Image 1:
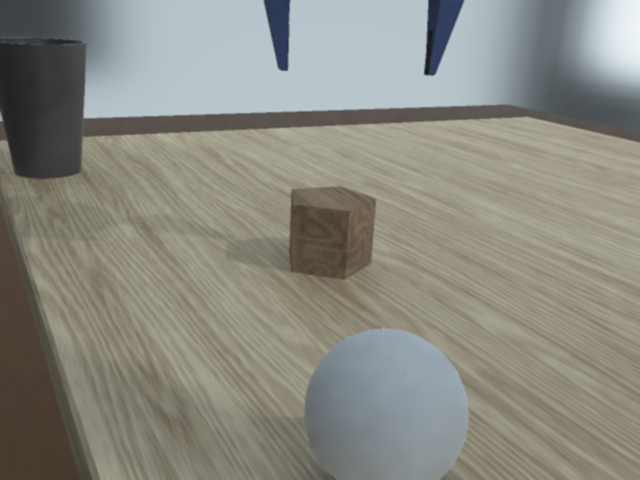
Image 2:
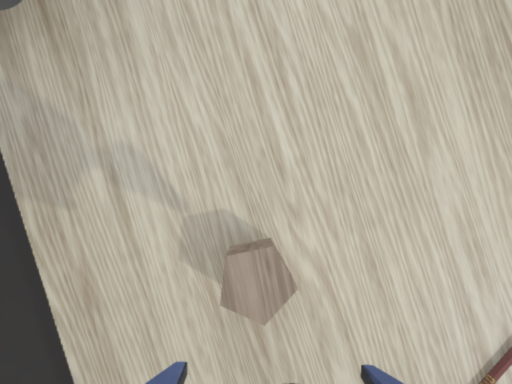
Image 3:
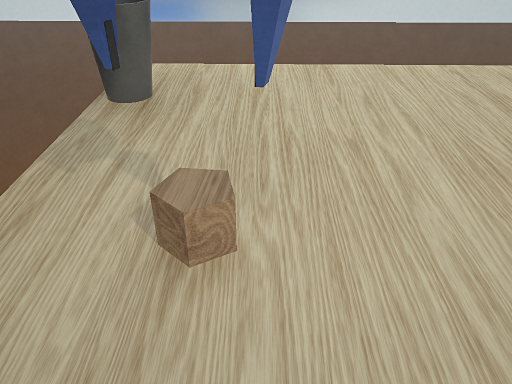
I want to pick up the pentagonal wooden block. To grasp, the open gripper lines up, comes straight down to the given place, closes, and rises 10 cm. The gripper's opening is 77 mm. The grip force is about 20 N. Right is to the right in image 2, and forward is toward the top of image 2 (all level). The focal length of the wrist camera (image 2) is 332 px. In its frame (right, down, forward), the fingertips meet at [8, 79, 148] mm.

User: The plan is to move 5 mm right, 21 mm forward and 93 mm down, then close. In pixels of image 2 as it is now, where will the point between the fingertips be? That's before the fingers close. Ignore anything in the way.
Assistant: [274, 271]

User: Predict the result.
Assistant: It's held firmly, and lifts cleanly.
